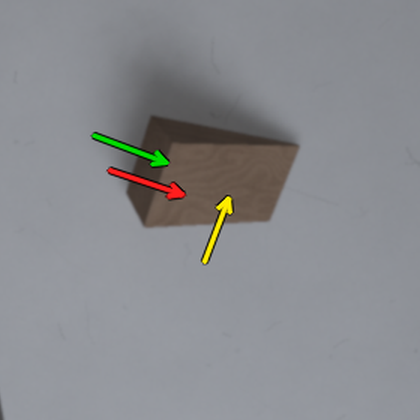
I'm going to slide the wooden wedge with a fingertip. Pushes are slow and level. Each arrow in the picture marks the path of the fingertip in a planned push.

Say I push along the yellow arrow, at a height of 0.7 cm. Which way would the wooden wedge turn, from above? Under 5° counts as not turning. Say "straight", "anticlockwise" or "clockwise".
anticlockwise
